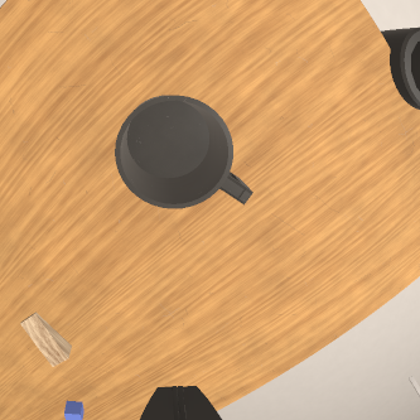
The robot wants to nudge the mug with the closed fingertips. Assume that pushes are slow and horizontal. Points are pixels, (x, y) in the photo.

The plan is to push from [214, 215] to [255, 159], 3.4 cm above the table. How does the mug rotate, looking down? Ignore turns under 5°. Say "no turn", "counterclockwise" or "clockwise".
counterclockwise
